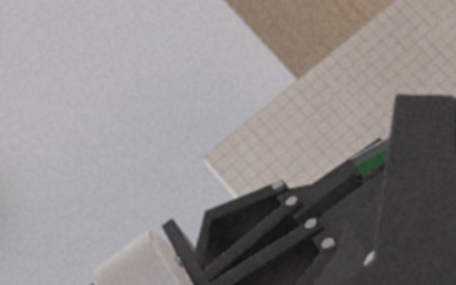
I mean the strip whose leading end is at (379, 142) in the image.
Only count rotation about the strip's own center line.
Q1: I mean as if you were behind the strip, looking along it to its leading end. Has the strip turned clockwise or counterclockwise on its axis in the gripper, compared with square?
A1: counterclockwise
